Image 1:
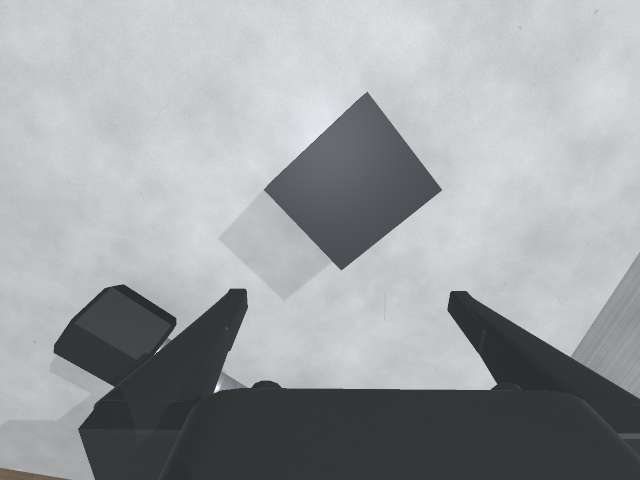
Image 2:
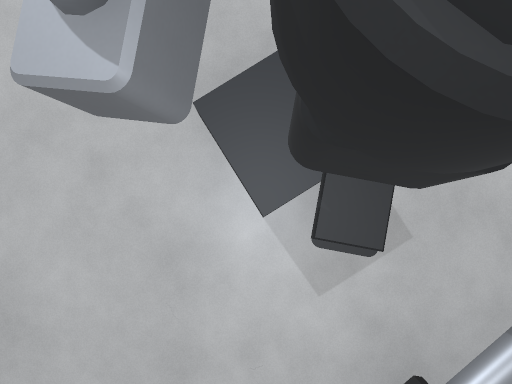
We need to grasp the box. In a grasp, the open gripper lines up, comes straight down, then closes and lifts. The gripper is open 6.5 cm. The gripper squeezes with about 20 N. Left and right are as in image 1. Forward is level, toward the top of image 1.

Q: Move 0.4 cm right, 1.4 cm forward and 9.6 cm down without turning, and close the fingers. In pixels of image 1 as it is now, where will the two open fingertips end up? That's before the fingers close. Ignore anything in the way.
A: (288, 197) and (395, 198)

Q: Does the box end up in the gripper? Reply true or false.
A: false
